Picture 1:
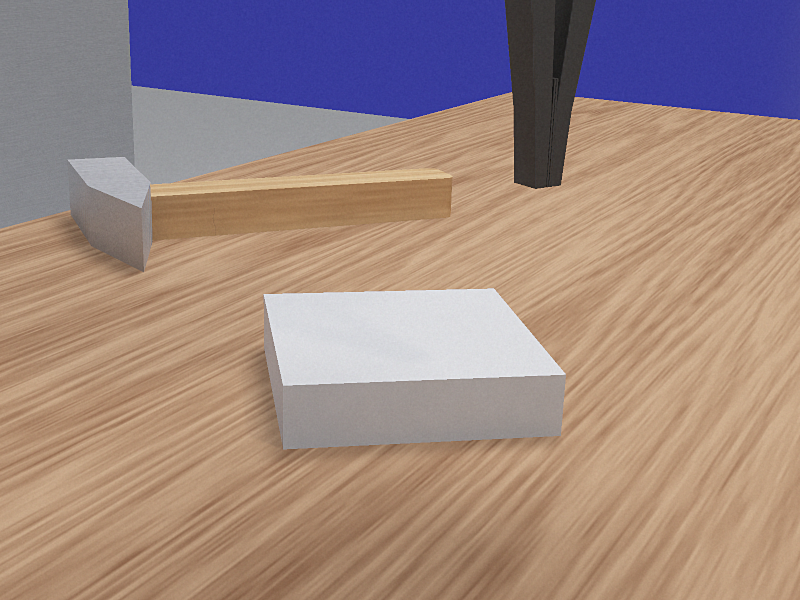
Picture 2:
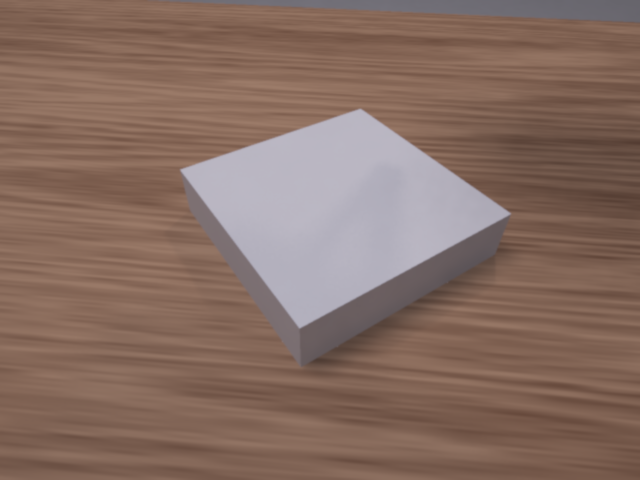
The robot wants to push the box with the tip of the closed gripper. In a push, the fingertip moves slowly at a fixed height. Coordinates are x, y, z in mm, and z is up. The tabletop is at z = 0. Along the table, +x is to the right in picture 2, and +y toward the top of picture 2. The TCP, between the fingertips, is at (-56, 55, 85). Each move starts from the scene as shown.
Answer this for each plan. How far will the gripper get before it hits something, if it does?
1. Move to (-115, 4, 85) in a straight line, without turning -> All the way
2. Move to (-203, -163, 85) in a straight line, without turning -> All the way
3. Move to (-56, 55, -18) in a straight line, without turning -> About 86 mm
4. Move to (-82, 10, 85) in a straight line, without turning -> All the way
